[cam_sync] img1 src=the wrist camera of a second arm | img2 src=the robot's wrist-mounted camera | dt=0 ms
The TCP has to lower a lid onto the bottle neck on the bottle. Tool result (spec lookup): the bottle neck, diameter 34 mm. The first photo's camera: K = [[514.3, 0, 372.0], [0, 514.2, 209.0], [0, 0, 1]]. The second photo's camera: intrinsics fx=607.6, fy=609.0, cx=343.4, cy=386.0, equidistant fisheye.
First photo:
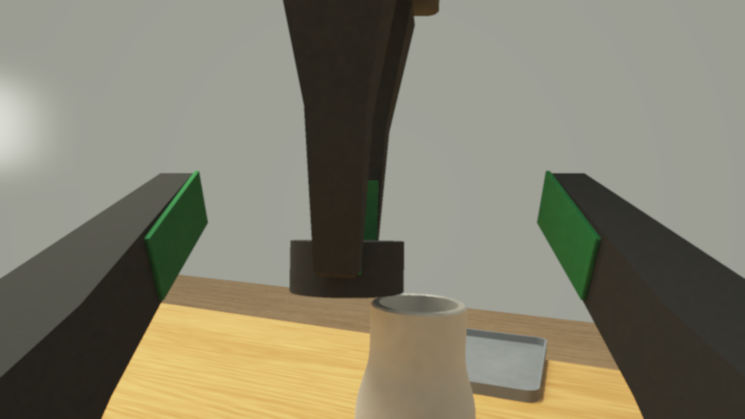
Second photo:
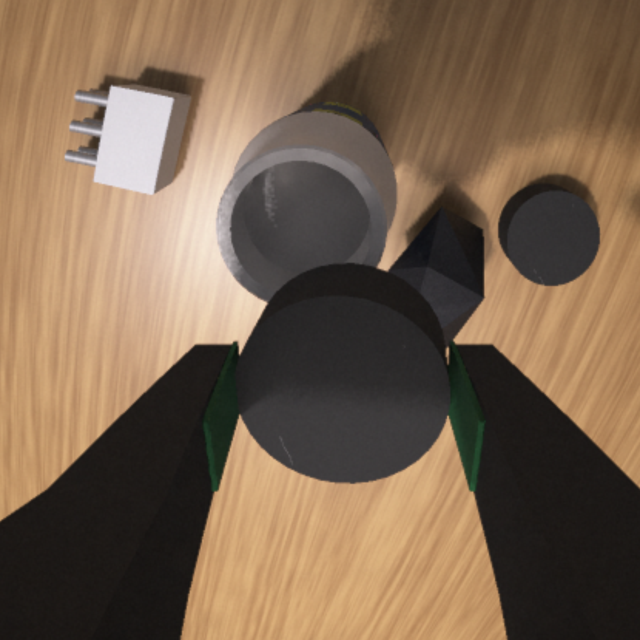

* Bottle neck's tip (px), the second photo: x=300, y=230
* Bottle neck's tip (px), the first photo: x=418, y=302
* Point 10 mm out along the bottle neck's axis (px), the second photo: x=295, y=244
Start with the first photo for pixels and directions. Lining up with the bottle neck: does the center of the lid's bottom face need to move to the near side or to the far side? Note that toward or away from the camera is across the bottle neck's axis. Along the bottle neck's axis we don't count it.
Far side
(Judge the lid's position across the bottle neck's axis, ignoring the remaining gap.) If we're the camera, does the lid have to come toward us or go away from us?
away from us
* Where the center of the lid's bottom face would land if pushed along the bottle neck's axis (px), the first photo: x=346, y=305
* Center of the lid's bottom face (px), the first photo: x=346, y=291
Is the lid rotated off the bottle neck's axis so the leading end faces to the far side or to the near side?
Near side
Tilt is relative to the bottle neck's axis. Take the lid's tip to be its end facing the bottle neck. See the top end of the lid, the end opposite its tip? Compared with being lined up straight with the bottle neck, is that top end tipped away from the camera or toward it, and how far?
Away from the camera, 4 degrees.
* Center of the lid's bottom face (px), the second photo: x=349, y=354
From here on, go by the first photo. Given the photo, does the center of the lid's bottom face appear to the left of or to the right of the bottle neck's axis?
Left
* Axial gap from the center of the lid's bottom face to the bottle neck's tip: 4.7 mm
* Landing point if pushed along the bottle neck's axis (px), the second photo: x=349, y=344
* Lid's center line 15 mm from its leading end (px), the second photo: x=342, y=391
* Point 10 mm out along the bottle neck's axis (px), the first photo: x=419, y=274
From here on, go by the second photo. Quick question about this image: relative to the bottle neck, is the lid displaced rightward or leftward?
It's displaced rightward.
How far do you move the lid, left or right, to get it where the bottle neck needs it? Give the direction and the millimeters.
13.2 mm left
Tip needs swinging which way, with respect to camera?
Away from the camera.
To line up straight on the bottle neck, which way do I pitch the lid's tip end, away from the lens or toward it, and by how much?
Away from the lens, 2°
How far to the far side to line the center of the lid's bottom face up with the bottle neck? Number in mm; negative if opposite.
-22.6
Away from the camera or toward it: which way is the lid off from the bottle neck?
away
